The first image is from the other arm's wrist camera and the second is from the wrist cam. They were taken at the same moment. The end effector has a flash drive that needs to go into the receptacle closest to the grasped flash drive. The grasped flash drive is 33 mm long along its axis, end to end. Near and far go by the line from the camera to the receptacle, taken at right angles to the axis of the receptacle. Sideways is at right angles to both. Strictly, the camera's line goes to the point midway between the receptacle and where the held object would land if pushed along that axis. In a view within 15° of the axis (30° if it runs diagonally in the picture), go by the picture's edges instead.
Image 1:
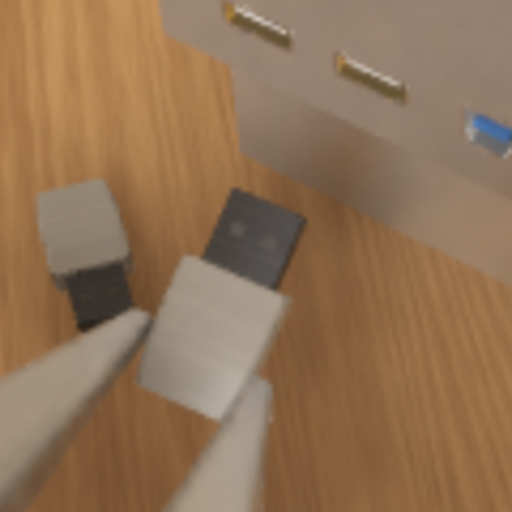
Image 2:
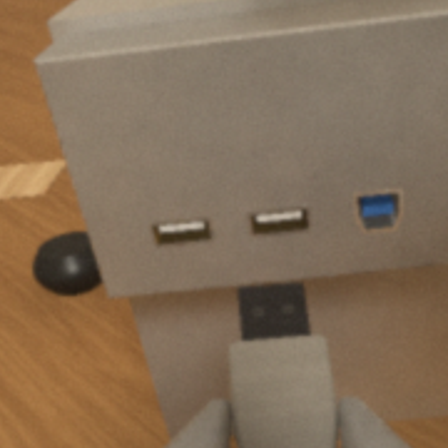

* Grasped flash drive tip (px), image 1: (271, 203)
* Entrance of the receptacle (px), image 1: (371, 79)
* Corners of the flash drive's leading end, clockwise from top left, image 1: (232, 185), (305, 217), (309, 220), (238, 189)
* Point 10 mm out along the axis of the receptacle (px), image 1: (340, 123)
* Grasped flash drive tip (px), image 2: (270, 290)
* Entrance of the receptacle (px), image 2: (279, 222)
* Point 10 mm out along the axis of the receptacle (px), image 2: (279, 244)
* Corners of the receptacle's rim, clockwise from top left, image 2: (249, 215), (306, 209), (309, 229), (253, 234)
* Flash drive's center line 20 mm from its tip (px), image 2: (281, 390)
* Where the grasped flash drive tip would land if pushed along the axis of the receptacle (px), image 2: (273, 220)
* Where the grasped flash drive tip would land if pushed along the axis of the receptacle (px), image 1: (364, 74)
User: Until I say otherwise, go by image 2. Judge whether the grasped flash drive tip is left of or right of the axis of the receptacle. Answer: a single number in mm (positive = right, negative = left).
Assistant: -1
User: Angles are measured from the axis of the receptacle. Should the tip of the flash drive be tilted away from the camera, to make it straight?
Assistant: Yes
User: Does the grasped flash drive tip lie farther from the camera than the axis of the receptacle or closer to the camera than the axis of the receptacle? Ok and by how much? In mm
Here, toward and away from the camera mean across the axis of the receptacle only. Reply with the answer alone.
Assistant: 0 mm
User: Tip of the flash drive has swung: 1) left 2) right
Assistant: 1
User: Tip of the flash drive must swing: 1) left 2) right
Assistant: 2
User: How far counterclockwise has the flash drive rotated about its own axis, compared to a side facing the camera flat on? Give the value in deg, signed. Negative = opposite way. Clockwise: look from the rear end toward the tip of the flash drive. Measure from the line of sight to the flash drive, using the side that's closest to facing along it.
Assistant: -3
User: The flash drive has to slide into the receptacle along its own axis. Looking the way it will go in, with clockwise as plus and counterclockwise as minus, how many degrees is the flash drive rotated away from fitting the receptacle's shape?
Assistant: +6°
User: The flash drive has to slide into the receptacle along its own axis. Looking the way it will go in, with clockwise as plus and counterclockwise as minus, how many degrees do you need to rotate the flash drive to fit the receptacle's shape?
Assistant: -6°
